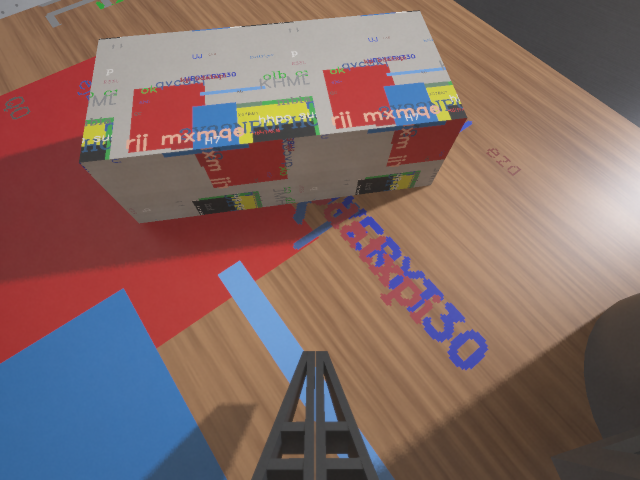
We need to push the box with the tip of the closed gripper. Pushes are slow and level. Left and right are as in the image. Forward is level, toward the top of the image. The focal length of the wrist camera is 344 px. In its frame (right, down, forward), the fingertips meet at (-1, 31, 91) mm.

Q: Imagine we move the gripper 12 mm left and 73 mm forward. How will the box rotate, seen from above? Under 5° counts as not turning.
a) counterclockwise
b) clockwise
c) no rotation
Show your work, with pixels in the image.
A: The push goes from (315, 356) to (282, 139).
In the image, it goes mostly up.
The center of mass is at (278, 117). Projected to the push's height, it's at (278, 122).
The push's line passes through the center of mass.
Pushing up, through the center of mass, slides it with almost no turn.
Answer: c
